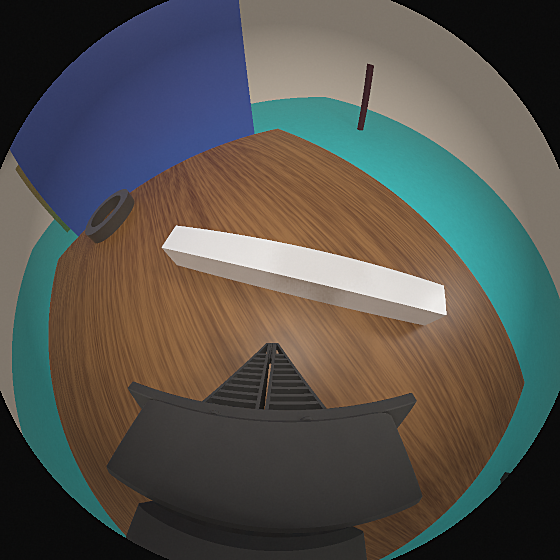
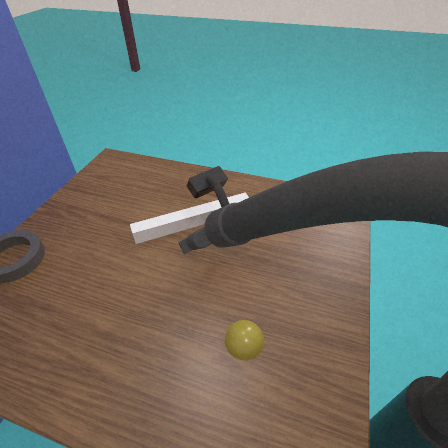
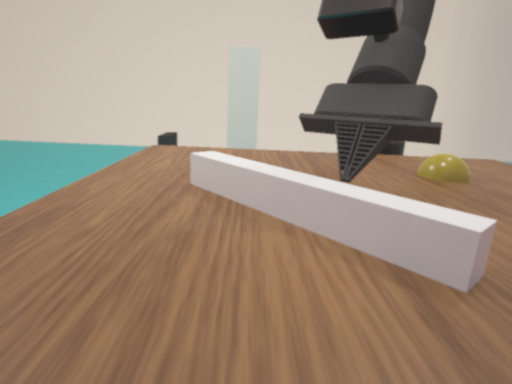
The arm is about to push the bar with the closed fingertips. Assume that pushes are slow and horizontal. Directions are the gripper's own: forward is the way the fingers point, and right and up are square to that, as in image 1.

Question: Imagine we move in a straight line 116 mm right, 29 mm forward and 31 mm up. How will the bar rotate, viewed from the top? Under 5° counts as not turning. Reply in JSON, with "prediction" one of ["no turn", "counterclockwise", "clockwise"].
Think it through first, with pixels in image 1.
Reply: The push goes from (272, 345) to (412, 284).
In image 1, it goes mostly right.
The center of mass is at (301, 273).
The push's line passes below the center of mass.
Pushing right, below the center of mass, turns it counterclockwise.
Answer: {"prediction": "counterclockwise"}
